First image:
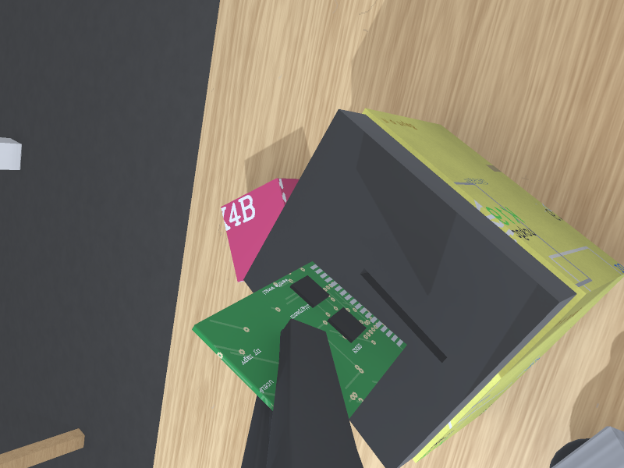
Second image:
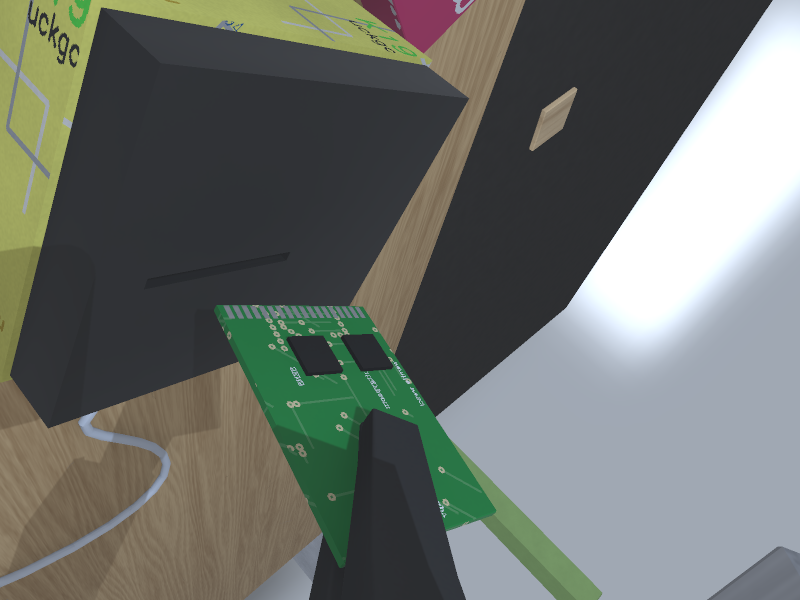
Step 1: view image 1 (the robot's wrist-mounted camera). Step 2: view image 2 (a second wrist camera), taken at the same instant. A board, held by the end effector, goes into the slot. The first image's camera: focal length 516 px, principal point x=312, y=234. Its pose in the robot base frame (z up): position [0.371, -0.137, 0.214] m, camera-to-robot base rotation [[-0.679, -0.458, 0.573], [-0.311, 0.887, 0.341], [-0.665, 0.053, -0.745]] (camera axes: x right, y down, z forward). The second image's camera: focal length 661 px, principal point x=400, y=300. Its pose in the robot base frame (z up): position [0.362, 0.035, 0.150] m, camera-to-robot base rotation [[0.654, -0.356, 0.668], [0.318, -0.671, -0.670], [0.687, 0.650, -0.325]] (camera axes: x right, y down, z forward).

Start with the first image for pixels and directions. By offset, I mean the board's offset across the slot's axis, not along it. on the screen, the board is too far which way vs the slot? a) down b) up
b

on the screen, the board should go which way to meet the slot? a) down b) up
a

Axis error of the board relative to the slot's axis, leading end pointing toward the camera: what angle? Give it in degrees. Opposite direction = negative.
-10

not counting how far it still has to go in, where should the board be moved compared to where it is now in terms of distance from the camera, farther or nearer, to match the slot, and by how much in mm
nearer, 4 mm

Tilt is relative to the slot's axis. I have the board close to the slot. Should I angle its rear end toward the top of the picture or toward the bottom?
Top

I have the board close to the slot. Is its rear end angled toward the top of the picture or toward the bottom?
Bottom

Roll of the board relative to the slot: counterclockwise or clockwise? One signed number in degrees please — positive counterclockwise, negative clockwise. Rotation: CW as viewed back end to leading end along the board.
-1

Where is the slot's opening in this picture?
x=401, y=313

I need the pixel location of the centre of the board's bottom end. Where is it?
x=357, y=303

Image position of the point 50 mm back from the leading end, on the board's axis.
x=269, y=376

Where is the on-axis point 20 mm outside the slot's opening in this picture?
x=364, y=324

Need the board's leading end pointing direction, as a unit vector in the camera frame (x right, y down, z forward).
[0.46, -0.20, 0.86]

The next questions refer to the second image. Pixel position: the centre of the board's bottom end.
x=294, y=307

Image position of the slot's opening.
x=224, y=268

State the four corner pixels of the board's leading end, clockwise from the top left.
x=216, y=304, x=362, y=305, x=358, y=310, x=213, y=309

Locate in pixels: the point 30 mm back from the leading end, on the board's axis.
x=358, y=417

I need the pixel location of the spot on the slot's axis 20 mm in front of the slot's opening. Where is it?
x=283, y=330

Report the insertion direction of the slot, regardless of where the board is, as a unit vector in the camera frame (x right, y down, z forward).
[-0.69, -0.65, 0.33]

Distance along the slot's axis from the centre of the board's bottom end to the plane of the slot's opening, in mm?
15 mm

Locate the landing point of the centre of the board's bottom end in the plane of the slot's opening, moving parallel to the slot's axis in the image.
x=251, y=263

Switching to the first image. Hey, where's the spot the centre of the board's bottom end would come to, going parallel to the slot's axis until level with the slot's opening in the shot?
x=385, y=296
